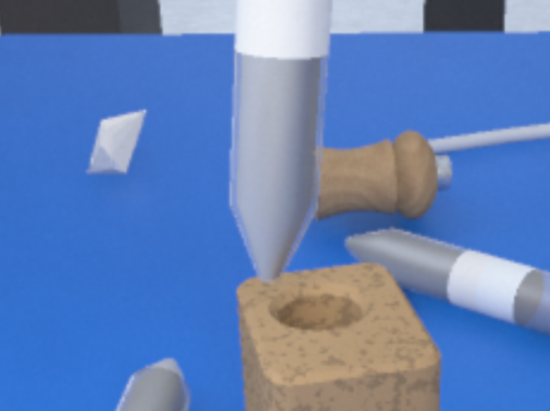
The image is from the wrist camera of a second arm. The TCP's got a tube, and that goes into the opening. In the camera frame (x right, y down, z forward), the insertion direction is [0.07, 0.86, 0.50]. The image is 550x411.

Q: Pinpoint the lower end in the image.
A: [269, 279]
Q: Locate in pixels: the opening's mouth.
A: [319, 305]
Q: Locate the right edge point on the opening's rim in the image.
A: [362, 303]
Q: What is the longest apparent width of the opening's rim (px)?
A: 85 px
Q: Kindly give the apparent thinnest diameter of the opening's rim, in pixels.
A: 39 px
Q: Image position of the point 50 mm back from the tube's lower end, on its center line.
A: [282, 29]
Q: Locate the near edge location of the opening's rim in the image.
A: [321, 325]
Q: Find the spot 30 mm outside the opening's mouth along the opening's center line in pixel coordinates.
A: [315, 175]
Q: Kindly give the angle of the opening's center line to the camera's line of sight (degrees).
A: 63°
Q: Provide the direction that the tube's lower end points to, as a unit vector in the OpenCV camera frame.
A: [-0.03, 0.91, 0.41]
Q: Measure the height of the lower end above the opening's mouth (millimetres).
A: 11.2 mm
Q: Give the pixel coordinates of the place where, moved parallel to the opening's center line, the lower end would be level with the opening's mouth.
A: [272, 327]
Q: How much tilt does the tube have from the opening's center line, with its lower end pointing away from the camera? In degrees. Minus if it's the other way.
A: -6
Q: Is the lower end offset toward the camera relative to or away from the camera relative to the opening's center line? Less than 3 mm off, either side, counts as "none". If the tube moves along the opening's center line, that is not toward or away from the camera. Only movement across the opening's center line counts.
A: toward
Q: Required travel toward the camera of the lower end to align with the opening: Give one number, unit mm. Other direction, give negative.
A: -8.8
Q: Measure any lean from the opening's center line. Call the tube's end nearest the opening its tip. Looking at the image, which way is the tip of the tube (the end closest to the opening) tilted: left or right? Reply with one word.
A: left
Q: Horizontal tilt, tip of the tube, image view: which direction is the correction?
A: Right
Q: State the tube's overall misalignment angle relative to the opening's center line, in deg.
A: 9°
